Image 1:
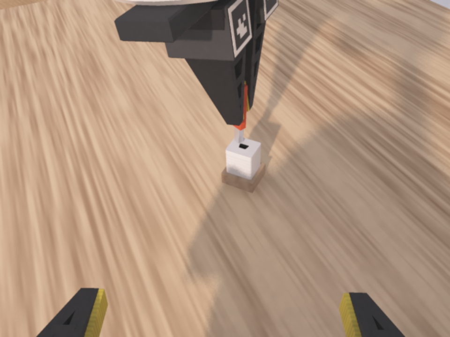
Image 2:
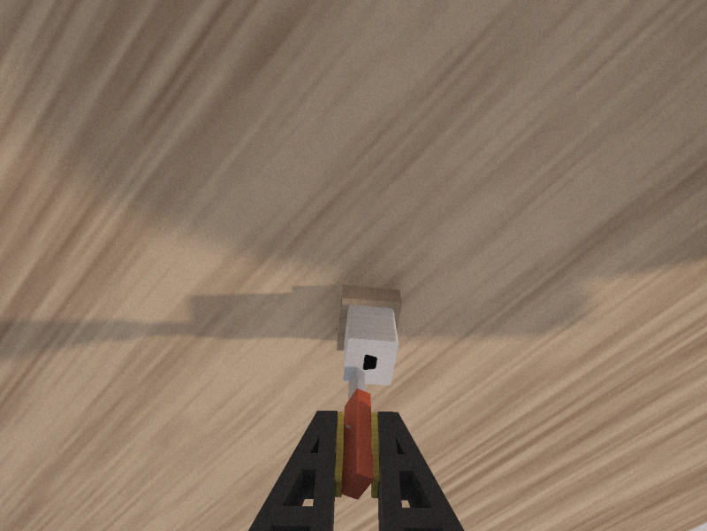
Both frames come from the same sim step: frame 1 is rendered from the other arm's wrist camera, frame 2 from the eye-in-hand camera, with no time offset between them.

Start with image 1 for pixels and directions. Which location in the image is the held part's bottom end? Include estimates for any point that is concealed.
(238, 140)

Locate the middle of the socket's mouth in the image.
(243, 146)

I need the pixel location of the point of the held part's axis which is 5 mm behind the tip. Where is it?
(238, 131)

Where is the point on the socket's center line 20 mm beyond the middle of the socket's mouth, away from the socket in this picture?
(243, 108)

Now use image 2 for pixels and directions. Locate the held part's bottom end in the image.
(357, 375)

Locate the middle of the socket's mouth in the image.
(370, 362)

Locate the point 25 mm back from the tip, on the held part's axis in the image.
(357, 467)

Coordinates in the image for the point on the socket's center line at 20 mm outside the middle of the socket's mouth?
(373, 434)

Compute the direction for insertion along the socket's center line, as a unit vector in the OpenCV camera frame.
[-0.01, -0.48, 0.88]

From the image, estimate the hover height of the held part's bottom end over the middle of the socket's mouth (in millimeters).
0.2 mm

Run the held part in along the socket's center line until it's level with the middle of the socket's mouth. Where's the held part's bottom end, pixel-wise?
(357, 374)

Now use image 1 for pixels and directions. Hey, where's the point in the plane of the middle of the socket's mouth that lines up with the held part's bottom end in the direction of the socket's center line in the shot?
(238, 141)

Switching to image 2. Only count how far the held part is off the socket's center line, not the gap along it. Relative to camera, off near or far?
Far

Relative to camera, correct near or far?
Near

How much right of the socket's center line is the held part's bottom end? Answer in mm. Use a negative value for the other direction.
-2.9

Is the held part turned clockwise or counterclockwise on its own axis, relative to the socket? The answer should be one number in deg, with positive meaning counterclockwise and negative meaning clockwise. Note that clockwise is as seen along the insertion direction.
-22

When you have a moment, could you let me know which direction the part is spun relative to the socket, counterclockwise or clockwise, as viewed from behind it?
Clockwise

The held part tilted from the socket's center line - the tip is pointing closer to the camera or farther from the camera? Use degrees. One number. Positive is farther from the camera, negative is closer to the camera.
2
